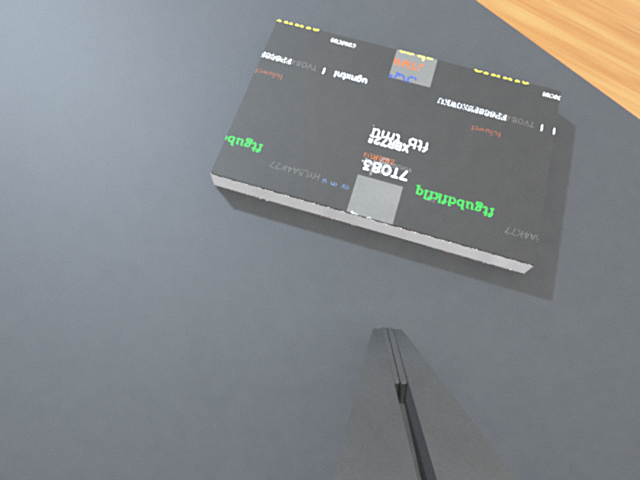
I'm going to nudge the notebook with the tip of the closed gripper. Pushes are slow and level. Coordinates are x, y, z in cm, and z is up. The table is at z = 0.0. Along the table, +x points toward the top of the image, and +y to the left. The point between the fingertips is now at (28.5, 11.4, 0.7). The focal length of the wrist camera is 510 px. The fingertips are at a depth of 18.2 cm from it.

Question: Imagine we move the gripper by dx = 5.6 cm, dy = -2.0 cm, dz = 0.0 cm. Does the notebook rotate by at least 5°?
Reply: Yes.

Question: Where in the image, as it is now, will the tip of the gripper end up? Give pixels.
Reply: (429, 195)

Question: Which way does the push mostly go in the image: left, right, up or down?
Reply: up

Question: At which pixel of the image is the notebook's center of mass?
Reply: (391, 137)

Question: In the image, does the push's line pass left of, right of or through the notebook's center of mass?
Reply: Right of it

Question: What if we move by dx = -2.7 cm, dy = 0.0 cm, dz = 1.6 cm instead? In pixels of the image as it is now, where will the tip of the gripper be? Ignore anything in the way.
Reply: (397, 413)
